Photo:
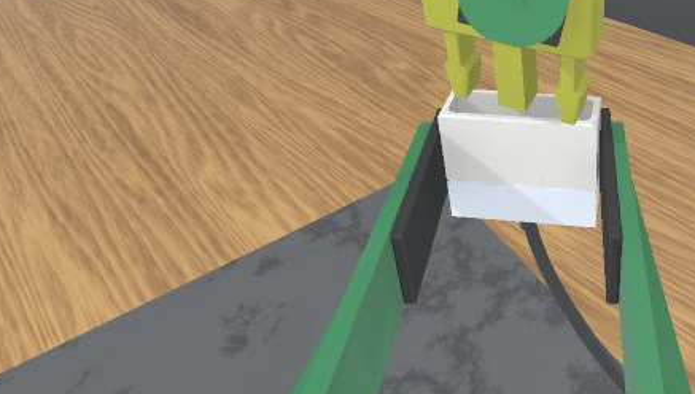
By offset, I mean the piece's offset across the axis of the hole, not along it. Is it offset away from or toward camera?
Toward

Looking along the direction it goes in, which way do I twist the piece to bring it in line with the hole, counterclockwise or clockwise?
Twist it 13° counterclockwise.

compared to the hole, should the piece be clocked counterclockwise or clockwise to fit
counterclockwise

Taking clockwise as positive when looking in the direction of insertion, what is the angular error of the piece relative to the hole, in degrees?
13°

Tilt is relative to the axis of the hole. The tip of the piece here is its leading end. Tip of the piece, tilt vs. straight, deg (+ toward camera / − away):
-7°
